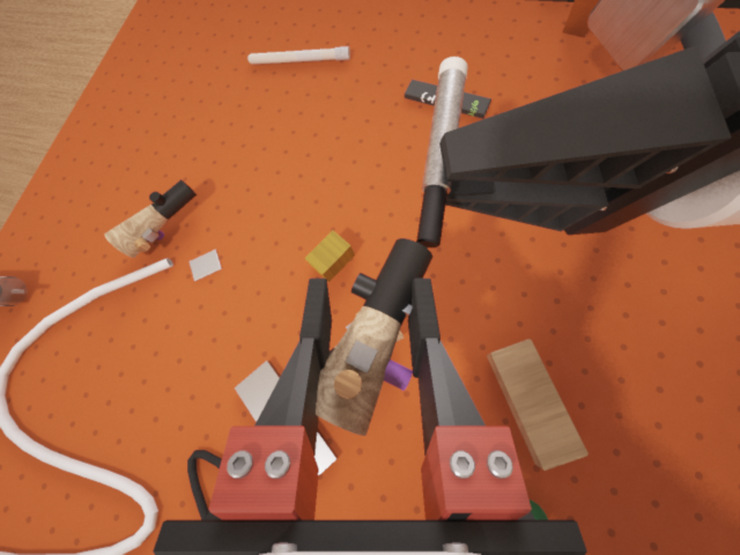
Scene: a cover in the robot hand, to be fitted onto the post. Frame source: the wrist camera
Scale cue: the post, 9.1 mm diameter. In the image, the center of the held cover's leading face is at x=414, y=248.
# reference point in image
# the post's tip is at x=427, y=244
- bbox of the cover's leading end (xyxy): [395, 237, 433, 259]
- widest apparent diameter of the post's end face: 21 px
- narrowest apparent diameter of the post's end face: 7 px
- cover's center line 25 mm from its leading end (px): x=385, y=308
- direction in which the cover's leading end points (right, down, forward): [0.44, -0.87, 0.23]
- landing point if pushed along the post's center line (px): x=415, y=241
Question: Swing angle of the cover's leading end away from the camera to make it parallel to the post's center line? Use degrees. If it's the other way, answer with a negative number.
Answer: -4
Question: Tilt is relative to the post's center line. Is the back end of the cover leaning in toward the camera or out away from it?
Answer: toward
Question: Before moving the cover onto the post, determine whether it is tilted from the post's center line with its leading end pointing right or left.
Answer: right
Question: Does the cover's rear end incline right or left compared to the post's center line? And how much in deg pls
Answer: 16 degrees left
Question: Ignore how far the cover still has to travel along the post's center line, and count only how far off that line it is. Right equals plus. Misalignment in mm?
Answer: -4.8 mm
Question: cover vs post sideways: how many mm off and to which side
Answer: 4.8 mm, left
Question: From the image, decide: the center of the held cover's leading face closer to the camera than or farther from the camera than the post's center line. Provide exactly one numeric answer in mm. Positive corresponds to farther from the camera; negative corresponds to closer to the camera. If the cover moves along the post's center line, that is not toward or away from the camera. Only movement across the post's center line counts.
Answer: -1.6
